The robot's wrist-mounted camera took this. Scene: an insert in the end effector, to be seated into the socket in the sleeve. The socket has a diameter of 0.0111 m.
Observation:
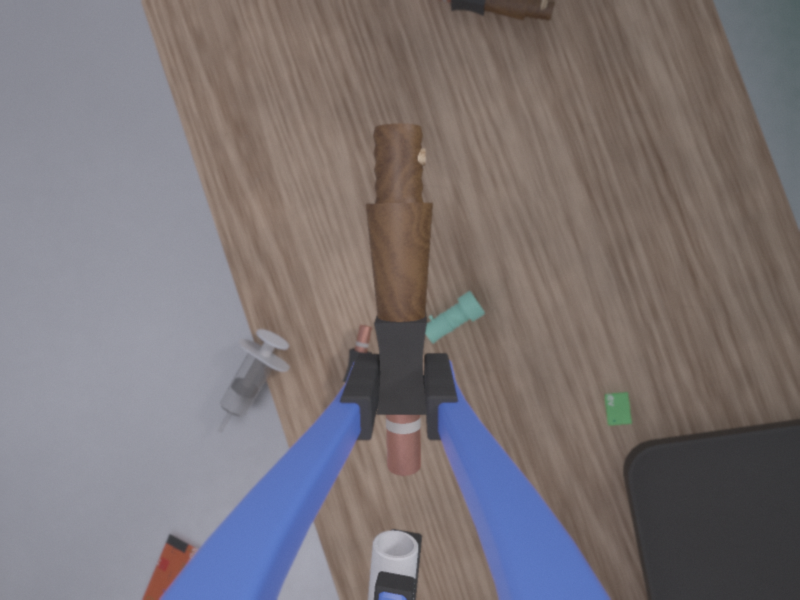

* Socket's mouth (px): [395, 543]
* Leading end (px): [404, 466]
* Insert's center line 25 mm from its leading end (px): [402, 387]
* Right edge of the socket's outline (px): [413, 545]
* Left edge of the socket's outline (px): [377, 541]
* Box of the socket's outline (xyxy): [377, 532, 413, 555]
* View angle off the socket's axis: 56°
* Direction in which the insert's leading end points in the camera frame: [0.02, 0.98, 0.19]
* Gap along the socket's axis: 24 mm
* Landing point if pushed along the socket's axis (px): [397, 542]

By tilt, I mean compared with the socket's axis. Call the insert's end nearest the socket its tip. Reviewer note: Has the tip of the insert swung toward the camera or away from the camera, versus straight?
The tip has swung 4° away from the camera.

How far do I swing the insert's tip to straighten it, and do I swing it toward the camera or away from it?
4°, toward the camera

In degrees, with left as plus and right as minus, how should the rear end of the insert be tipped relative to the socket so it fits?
-6°

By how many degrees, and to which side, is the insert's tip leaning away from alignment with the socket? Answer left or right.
6 degrees, right
